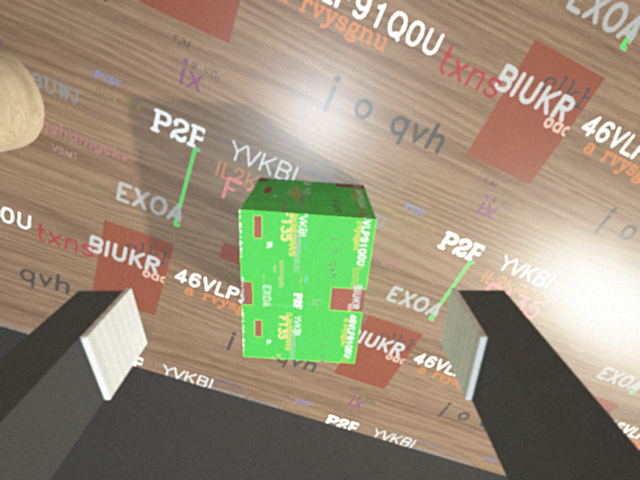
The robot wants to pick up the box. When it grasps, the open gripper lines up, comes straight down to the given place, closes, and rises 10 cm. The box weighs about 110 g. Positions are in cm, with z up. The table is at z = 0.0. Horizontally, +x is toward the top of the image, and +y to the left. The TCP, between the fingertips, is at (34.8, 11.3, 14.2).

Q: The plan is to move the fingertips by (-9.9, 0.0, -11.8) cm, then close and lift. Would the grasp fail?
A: No
